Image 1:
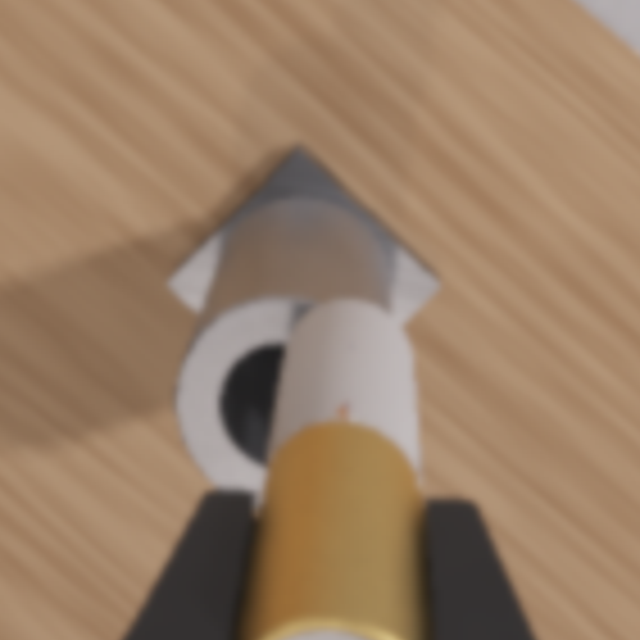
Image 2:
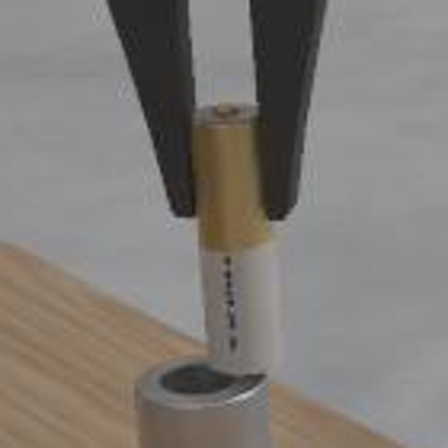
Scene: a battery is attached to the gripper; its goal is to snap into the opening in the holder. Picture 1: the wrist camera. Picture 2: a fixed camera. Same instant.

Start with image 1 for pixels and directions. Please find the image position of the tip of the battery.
(348, 360)
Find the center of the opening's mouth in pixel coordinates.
(284, 407)
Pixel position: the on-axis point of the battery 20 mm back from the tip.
(343, 463)
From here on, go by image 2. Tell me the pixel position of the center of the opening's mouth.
(199, 379)
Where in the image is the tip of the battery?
(245, 362)
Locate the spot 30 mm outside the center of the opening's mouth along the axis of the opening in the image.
(186, 231)
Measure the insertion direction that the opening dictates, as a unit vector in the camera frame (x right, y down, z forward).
[0.04, 0.94, 0.35]
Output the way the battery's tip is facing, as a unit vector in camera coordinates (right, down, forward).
[0.04, 0.94, 0.34]
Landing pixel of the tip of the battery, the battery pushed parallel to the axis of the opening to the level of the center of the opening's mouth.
(246, 367)
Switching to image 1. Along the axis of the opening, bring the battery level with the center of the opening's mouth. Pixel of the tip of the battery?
(349, 355)
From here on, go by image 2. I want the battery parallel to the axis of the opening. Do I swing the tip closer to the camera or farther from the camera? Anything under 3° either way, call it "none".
none
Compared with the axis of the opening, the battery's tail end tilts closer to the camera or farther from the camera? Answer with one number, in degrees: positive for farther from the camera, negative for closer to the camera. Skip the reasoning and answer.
+1
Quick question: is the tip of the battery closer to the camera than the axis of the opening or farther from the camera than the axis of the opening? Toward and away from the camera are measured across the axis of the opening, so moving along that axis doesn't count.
farther
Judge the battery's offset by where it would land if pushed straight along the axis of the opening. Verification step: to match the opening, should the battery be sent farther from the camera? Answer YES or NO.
NO
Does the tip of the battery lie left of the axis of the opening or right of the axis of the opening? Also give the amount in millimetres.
9 mm right
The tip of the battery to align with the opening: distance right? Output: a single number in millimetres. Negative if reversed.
-9
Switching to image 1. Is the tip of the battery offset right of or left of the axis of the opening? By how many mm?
7 mm right
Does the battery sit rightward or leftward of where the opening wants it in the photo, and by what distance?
Rightward, 7 mm
